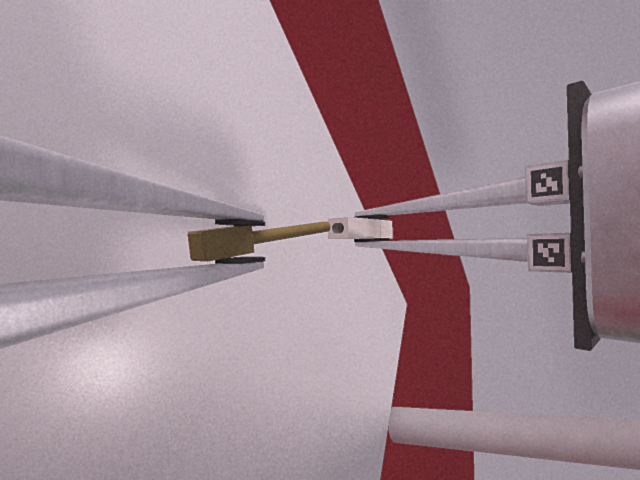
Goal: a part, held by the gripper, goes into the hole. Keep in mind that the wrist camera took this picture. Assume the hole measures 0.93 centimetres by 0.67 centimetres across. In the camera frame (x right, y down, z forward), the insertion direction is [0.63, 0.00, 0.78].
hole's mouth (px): [337, 228]
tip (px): [324, 226]
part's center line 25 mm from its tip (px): [294, 231]
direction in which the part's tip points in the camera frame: [0.64, -0.13, 0.76]
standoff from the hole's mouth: 18.9 mm
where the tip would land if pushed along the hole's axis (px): [343, 227]
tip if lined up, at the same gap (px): [318, 227]
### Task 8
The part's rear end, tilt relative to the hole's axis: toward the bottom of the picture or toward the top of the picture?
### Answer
down
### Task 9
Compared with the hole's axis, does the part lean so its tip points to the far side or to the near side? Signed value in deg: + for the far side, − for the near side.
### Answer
-0.8
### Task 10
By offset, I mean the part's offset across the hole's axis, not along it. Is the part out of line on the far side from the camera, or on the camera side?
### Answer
On the camera side, 4.5 mm.
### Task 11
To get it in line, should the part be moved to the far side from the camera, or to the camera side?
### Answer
To the far side from the camera, 4.5 mm.
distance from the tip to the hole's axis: 4.6 mm
